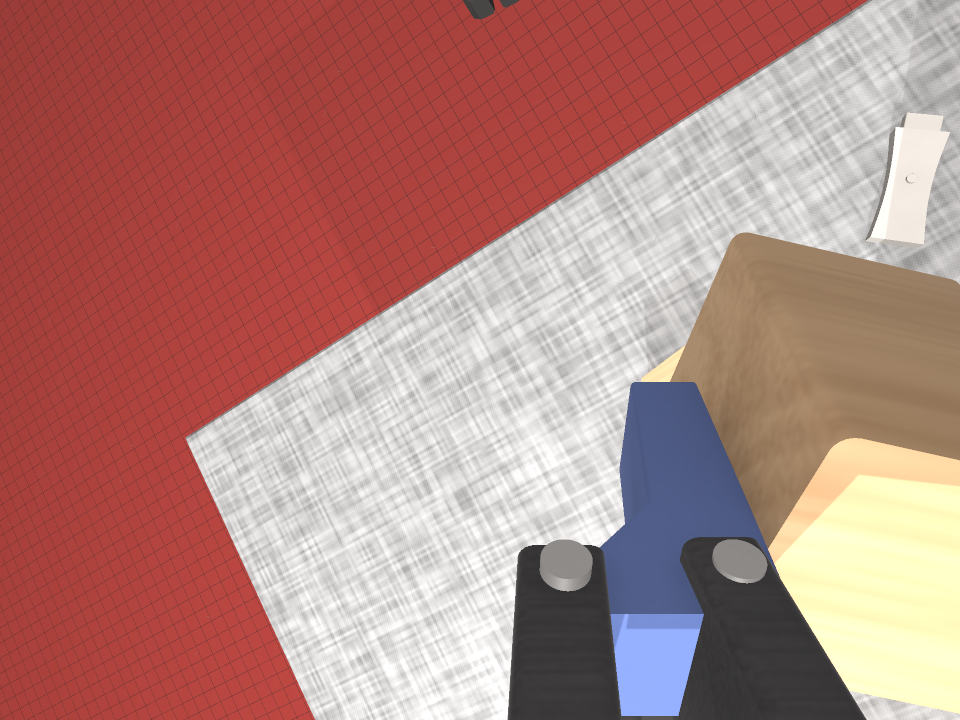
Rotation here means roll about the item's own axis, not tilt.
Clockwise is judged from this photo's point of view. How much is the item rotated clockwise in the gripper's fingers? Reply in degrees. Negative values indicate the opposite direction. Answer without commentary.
12
